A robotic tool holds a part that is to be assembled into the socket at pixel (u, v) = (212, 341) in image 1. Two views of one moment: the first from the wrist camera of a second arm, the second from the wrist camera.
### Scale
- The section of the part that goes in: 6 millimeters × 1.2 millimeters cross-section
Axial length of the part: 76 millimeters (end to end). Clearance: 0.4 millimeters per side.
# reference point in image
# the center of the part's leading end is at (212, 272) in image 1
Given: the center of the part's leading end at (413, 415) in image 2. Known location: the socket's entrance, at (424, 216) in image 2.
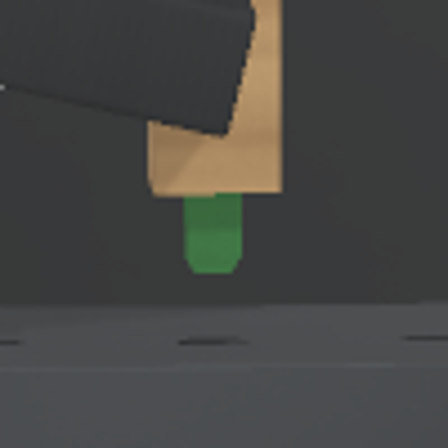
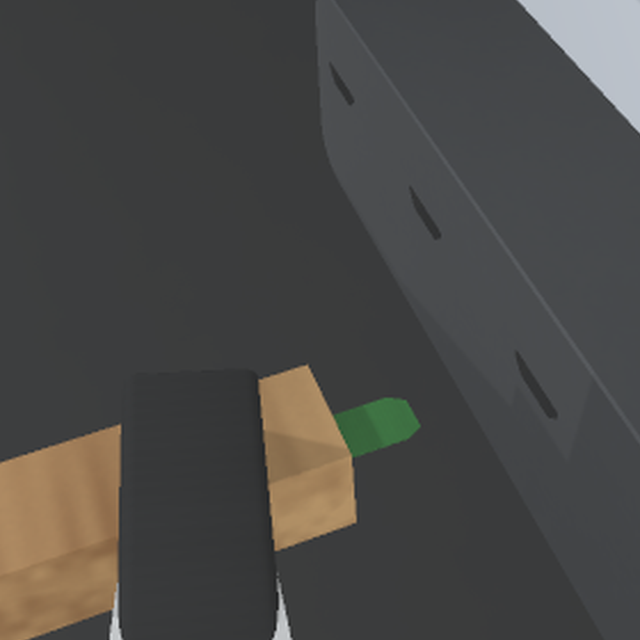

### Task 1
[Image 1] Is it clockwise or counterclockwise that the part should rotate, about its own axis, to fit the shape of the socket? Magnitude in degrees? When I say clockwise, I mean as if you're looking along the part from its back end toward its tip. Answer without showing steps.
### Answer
clockwise, 3 degrees
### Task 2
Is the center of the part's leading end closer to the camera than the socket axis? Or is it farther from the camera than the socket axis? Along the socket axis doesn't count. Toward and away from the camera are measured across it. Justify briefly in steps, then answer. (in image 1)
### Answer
Image 1: tip at (212, 272), socket at (212, 341)
Image 2: tip at (413, 415), socket at (424, 216)
Let g be the gap along the axis, d the offset away from image 1's camera, and s the offset to the right in image 1
s ≈ 0.0 mm
In image 1 it looks 7.4 mm out along the axis: 0.97 g + 0.24 d = 7.4
In image 2 it looks 20.2 mm across the axis (down is positive): 0.66 d - 0.75 s = 20.2
Solving: g = 0.1 mm, d = 30.6 mm
Answer: farther
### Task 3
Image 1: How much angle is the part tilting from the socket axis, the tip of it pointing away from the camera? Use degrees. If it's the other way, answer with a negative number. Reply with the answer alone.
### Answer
0
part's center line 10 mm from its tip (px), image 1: (212, 179)
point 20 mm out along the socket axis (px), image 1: (211, 121)
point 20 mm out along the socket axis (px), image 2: (206, 280)
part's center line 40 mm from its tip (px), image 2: (46, 539)
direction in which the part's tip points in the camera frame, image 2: [0.94, -0.27, 0.22]
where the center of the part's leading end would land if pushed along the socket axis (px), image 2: (414, 414)
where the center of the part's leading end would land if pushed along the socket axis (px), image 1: (212, 273)
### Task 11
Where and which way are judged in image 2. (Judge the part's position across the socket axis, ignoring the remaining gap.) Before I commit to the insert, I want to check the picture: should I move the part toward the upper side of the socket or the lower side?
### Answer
Move it toward the upper side in the picture.
